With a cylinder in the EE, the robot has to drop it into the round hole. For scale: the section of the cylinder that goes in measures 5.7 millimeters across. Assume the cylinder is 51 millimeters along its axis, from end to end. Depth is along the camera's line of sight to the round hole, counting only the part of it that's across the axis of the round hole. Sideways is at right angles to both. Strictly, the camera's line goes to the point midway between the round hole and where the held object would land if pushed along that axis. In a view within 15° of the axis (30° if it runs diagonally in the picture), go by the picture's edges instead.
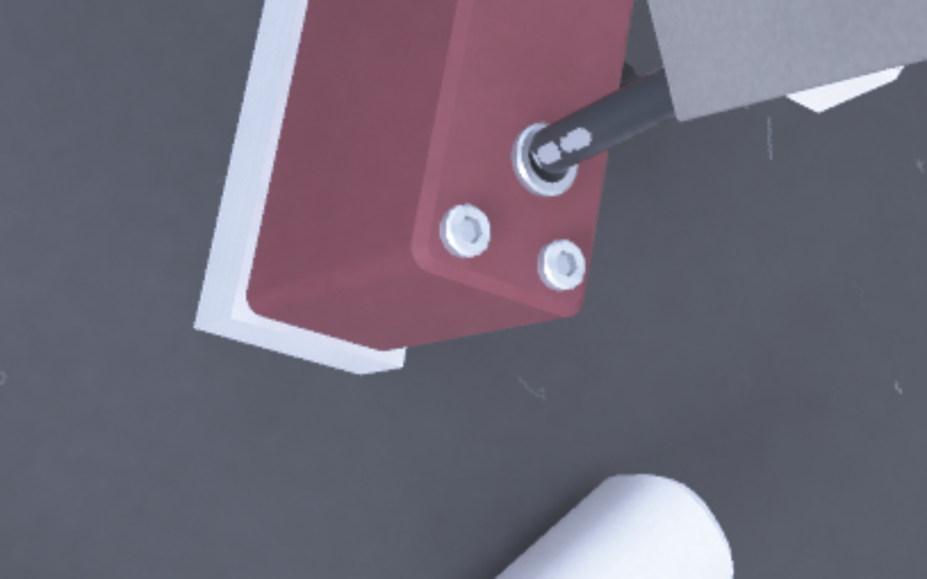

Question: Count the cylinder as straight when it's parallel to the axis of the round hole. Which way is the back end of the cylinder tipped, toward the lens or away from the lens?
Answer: Away from the lens
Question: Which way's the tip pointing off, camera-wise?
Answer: Toward the camera.
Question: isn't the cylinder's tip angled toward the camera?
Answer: yes
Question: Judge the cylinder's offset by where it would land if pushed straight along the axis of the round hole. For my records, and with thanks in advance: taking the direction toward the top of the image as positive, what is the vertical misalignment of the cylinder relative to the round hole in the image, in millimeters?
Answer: +0.8 mm
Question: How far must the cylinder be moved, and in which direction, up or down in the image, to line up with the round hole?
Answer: 0.8 mm down
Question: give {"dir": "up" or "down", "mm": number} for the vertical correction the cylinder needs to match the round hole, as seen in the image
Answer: {"dir": "down", "mm": 0.8}
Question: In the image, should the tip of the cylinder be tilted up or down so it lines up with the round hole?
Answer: up
